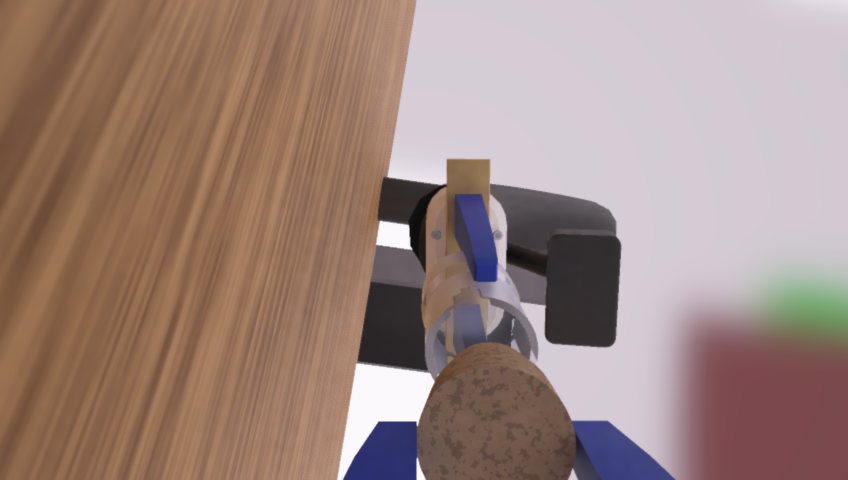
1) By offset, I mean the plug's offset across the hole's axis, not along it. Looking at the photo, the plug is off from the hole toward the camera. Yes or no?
Yes

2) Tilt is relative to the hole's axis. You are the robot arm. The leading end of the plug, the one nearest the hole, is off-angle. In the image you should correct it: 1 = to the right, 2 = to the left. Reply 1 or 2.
2

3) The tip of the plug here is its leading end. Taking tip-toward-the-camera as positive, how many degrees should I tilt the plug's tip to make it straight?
7 degrees
